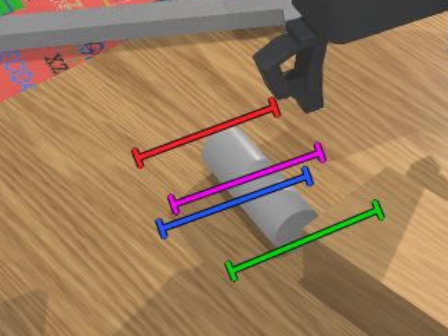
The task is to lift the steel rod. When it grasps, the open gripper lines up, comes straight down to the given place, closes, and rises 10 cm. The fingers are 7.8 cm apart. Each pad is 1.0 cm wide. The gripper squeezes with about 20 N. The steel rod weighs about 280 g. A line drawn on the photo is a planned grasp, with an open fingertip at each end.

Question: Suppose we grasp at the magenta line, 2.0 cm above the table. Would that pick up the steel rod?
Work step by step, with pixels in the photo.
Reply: Open fingertips: (173, 204) and (320, 152)
Way in: clear.
The fingers overlap it by 0.5 cm from their tips.
They meet a corner or a slope.
That's too steep for friction to hold.
Answer: No
